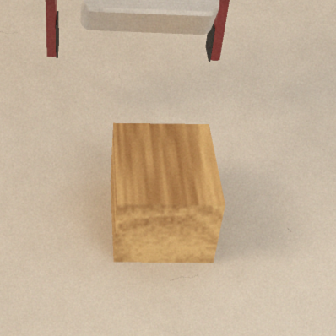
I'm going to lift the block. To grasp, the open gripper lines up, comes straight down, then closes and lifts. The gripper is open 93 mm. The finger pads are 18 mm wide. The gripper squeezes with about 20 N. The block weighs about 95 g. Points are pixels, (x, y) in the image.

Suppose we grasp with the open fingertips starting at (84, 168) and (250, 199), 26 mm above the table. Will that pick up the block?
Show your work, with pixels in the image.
Way in: clear.
The fingers overlap it by 17 mm from their tips.
Width at the pads: 60 mm
Once gripped, the pads press on it about 15° from head-on.
Weight: about 95 g
Center of mass: (162, 191), 2 mm horizontally from the middle of where it's gripped
The pads can hold that.
Answer: Yes.
